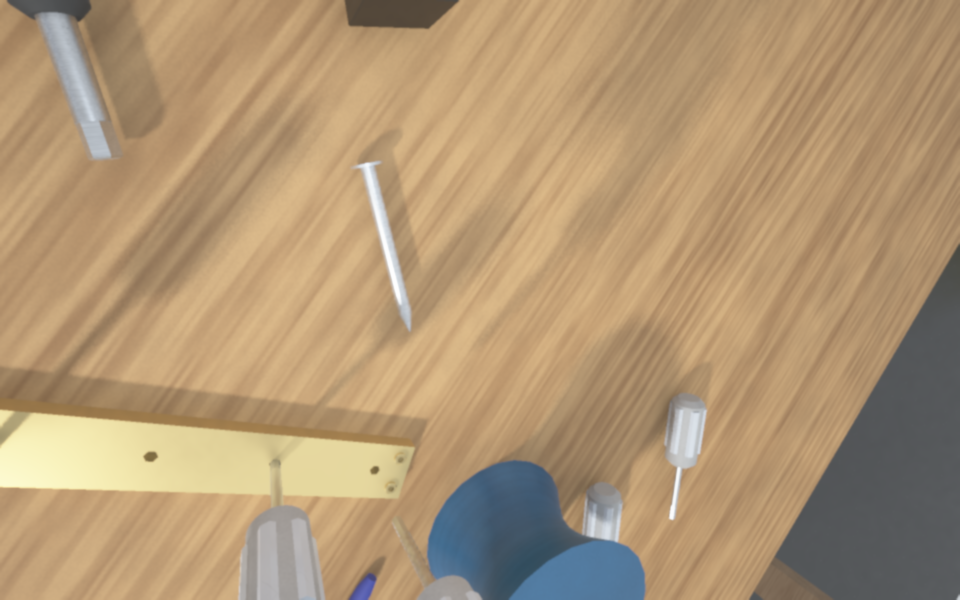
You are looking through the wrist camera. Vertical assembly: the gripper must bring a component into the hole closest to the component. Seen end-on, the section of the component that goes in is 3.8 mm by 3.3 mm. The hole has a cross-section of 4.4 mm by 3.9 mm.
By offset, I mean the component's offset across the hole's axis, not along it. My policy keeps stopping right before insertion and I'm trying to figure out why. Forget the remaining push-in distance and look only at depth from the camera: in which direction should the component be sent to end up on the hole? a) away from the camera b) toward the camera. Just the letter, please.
a
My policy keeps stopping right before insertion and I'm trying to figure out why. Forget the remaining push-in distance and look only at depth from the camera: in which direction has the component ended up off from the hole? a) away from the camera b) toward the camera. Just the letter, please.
b
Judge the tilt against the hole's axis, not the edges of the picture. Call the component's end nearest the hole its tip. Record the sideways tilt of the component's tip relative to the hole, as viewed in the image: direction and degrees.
Left, 3°
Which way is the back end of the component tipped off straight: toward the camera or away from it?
The back end is tipped toward the camera.
